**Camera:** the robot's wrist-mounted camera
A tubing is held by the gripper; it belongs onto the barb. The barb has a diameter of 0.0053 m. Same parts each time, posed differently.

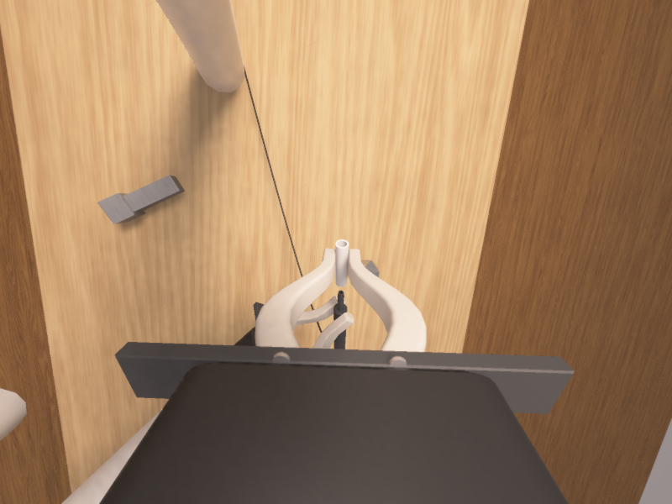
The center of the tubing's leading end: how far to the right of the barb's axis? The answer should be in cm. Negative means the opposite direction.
0.00
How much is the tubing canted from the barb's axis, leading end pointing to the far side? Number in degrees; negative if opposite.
0
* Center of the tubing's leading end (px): (341, 282)
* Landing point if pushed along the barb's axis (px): (340, 292)
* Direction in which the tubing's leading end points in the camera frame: [0.00, 0.72, 0.69]

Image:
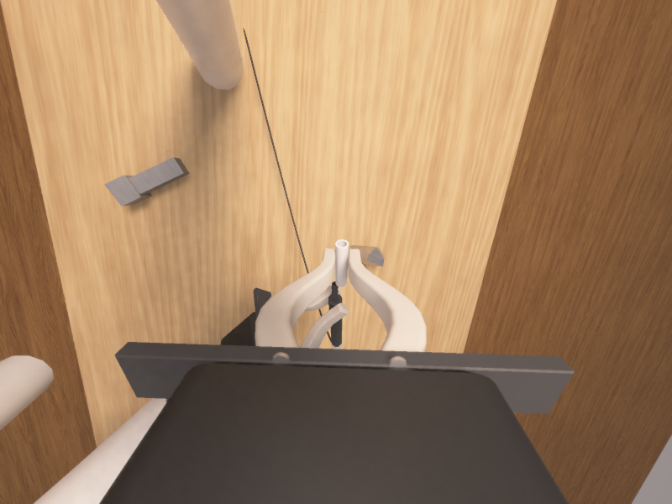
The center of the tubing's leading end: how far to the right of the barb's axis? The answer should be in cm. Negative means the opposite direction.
0.46
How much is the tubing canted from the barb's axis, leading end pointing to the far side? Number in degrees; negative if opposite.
-4
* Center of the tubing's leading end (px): (341, 282)
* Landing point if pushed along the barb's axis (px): (341, 286)
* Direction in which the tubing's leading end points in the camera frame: [0.00, 0.72, 0.69]

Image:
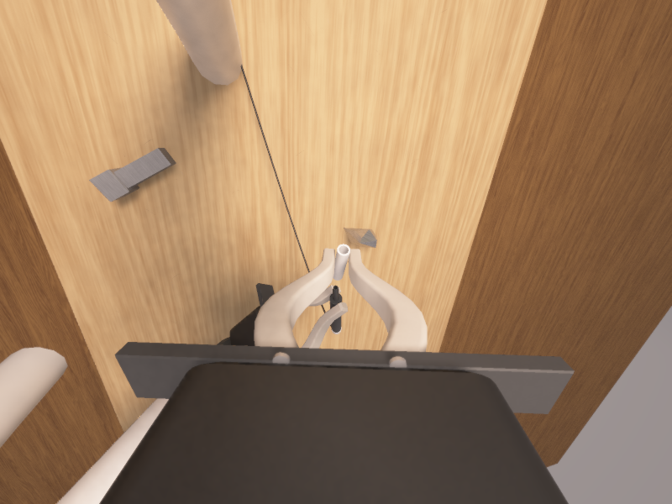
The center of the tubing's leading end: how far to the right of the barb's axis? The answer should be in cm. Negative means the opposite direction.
0.14
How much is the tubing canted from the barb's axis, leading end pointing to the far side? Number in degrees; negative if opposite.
4
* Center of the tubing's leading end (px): (337, 275)
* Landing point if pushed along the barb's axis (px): (337, 287)
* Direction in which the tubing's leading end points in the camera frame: [-0.10, 0.50, 0.86]

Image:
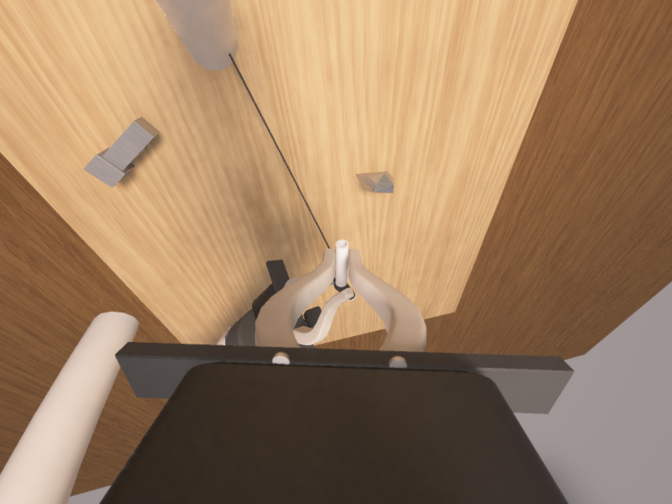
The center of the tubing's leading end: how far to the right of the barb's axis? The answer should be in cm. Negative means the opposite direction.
0.54
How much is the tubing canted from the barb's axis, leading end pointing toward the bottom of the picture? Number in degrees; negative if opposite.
30
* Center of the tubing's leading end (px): (341, 282)
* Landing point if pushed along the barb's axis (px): (343, 285)
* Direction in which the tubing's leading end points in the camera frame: [0.00, 0.72, 0.69]

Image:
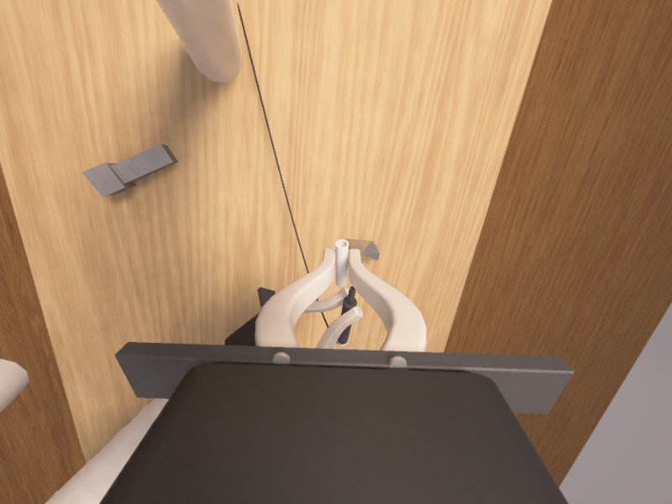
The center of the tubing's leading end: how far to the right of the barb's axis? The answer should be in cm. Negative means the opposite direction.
-0.88
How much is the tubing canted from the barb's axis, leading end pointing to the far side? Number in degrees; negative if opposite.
-7
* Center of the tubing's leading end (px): (341, 282)
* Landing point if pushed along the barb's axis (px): (340, 287)
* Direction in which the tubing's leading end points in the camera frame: [0.00, 0.72, 0.69]

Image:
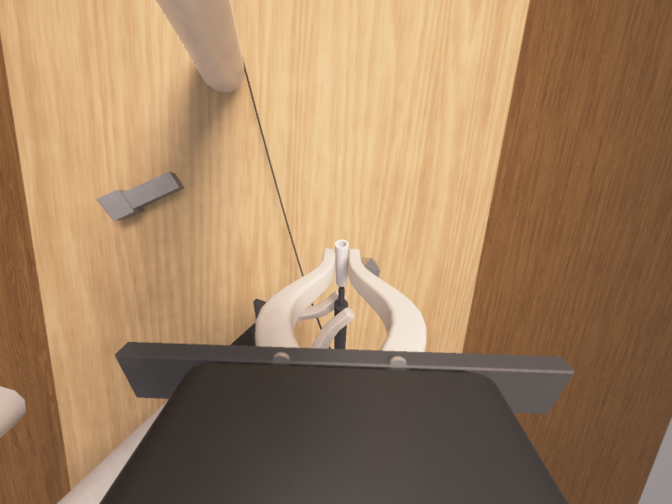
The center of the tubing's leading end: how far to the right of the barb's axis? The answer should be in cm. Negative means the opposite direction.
-0.01
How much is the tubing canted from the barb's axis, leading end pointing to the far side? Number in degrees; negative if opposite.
0
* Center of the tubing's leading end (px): (341, 282)
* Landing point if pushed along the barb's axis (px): (341, 289)
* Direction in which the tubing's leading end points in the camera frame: [0.01, 0.72, 0.70]

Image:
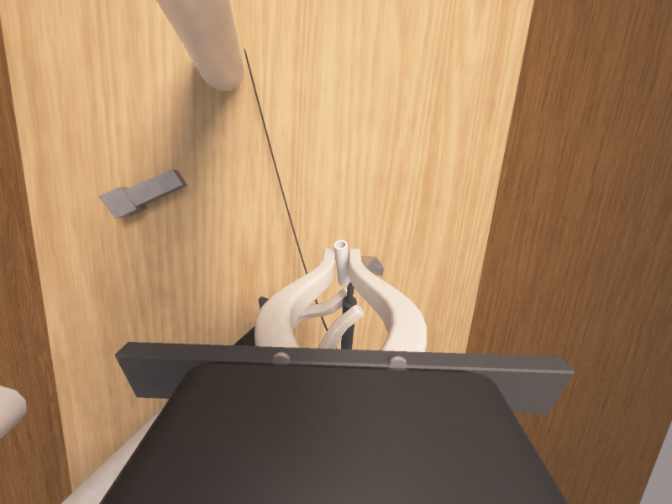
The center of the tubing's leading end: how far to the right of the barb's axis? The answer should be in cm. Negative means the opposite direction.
-0.51
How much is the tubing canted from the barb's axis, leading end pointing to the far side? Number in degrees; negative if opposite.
3
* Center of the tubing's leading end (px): (343, 281)
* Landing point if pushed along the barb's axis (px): (343, 284)
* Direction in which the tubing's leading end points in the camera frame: [0.07, 0.69, 0.72]

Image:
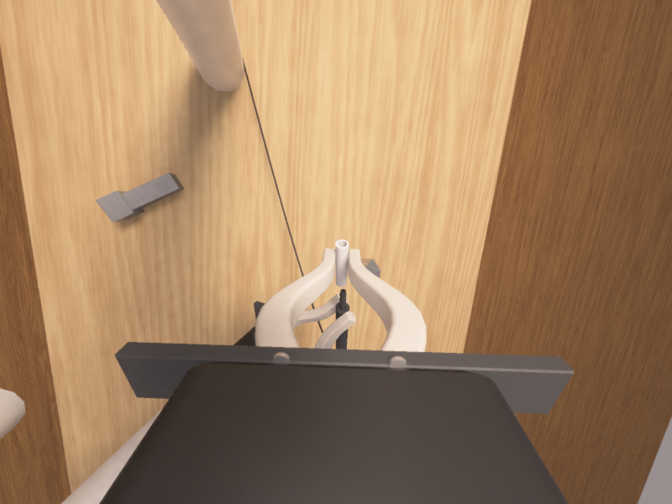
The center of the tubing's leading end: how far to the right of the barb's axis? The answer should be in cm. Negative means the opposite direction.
-0.16
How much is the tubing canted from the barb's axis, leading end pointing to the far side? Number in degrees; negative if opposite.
0
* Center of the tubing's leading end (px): (341, 282)
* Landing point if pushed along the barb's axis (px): (341, 289)
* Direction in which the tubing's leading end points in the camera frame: [0.00, 0.72, 0.70]
